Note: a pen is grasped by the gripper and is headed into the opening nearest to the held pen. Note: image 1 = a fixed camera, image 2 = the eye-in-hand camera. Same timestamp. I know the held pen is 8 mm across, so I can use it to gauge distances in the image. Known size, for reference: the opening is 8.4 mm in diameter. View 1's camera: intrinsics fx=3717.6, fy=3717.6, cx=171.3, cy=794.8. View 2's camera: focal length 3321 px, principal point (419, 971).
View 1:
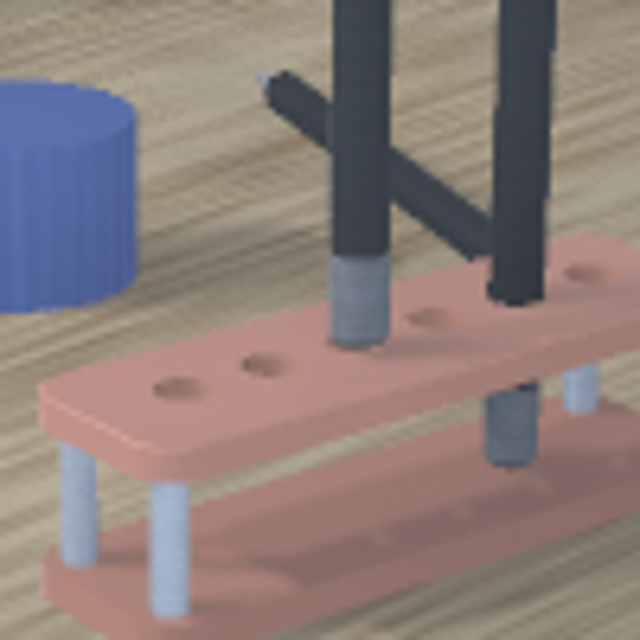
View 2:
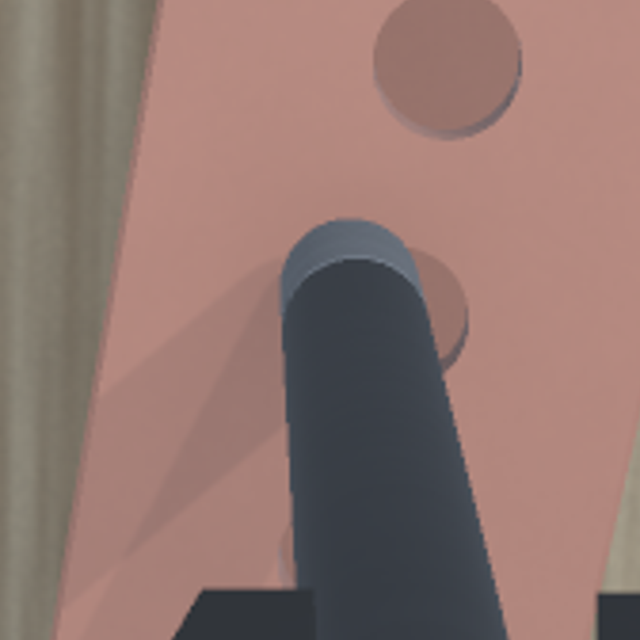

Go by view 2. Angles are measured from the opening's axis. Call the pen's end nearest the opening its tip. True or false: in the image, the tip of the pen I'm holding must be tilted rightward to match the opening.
True
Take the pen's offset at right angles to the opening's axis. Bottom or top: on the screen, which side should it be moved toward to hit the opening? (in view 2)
bottom
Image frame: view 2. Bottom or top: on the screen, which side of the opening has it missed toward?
top
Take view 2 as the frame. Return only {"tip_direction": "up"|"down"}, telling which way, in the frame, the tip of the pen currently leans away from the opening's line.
{"tip_direction": "up"}
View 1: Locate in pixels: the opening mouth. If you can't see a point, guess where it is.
(354, 341)
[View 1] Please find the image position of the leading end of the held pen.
(360, 341)
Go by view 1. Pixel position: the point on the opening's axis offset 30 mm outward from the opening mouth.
(358, 128)
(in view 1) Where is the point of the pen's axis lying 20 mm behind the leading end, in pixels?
(360, 197)
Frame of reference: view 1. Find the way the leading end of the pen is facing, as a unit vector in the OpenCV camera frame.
[0.02, 0.91, 0.42]
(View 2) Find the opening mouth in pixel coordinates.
(396, 319)
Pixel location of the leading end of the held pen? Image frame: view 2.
(349, 285)
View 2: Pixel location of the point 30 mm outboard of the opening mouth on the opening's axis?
(394, 427)
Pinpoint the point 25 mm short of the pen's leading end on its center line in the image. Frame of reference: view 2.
(364, 387)
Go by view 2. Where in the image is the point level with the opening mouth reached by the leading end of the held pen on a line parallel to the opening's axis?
(349, 282)
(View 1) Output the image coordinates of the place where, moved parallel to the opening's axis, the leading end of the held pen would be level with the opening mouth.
(360, 350)
